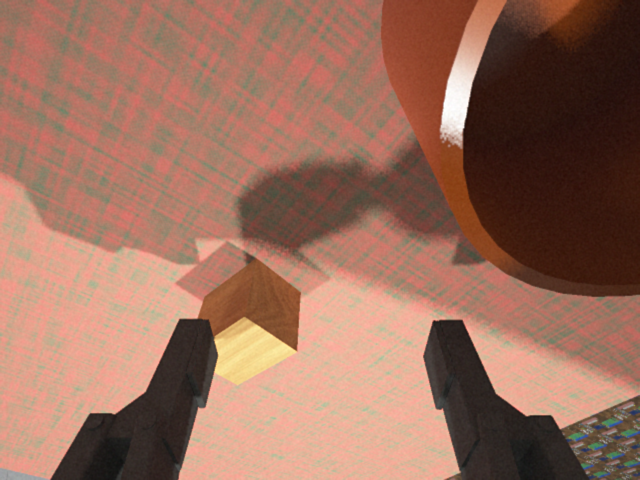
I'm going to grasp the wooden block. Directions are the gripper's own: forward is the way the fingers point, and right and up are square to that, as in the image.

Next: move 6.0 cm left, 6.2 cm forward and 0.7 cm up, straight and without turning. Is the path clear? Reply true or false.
false

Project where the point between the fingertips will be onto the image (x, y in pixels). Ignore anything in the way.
(202, 228)
